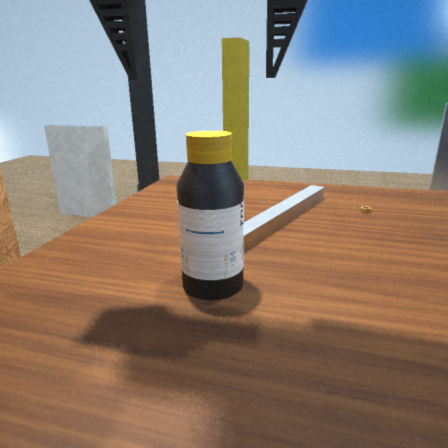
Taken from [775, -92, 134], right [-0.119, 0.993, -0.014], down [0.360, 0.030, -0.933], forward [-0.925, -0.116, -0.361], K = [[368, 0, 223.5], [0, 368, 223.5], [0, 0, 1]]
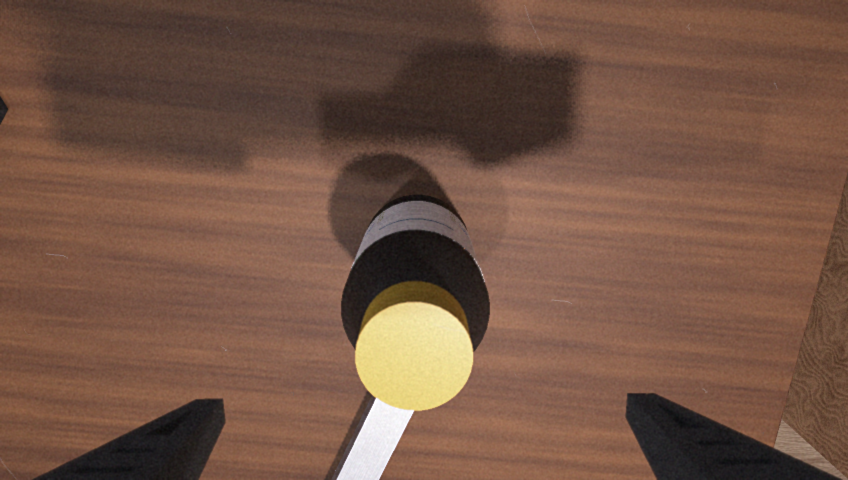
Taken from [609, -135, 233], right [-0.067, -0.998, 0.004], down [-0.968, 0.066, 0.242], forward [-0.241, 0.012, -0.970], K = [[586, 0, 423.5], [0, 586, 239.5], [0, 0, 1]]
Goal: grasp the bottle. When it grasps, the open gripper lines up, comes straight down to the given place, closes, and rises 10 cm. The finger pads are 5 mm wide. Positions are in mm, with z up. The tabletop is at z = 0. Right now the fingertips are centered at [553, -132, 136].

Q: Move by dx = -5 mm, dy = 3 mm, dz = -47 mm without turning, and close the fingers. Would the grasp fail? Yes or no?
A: No

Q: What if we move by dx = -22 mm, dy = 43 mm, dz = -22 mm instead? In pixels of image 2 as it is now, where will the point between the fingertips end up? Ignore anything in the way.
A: [242, 454]

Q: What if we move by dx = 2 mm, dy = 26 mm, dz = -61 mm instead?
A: [331, 295]

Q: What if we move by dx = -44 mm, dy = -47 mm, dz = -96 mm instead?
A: [562, 371]

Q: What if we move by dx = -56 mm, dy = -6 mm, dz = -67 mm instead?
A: [453, 455]

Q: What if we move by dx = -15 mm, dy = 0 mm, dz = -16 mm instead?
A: [429, 429]

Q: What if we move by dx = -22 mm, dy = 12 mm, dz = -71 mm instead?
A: [391, 355]

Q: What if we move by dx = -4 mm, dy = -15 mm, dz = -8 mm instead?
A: [504, 401]
